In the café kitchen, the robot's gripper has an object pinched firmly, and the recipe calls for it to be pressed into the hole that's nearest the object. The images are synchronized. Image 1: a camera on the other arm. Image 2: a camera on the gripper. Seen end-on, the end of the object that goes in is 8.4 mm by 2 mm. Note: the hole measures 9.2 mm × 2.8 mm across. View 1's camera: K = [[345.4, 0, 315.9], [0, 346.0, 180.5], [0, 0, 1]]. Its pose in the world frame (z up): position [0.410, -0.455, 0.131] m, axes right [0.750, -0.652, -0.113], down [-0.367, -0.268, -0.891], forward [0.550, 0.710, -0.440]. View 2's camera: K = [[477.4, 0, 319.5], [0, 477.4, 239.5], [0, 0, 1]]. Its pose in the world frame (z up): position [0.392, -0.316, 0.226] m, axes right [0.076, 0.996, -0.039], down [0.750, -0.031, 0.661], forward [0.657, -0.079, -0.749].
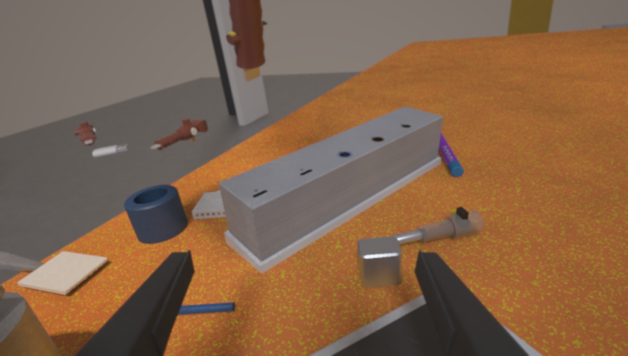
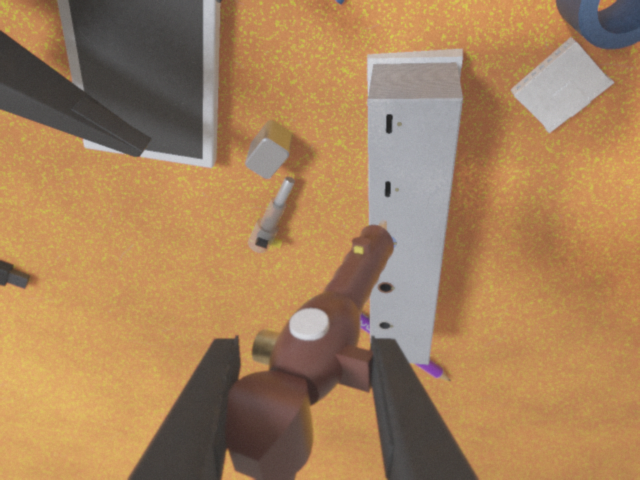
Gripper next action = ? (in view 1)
Tilt the object's rear end 17 degrees away from the camera, pivoting on its leading end. Roll it 3 degrees clockwise, as seen from its rear end. Move the object 4.6 mm left and 3.4 mm towards the camera. Then push it straight in.
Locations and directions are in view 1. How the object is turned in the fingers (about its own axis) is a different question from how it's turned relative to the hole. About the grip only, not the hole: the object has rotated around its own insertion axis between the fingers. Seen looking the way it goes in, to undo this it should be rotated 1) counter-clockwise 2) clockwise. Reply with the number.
2
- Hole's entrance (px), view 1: (260, 193)
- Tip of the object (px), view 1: (252, 78)
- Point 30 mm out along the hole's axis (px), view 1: (252, 144)
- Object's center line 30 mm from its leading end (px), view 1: (246, 11)
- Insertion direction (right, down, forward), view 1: [0.04, 0.86, 0.51]
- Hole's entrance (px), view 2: (389, 123)
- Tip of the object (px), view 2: (384, 230)
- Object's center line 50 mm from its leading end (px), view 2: (323, 334)
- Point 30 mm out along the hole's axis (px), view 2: (386, 162)
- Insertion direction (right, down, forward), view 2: [0.14, -0.66, 0.74]
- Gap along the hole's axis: 61.8 mm
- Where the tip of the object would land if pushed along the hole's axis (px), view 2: (390, 136)
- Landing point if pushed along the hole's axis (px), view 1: (267, 189)
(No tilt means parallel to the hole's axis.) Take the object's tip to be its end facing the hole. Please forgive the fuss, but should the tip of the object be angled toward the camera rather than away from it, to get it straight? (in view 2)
Yes
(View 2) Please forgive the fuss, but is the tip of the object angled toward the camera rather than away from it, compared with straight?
No
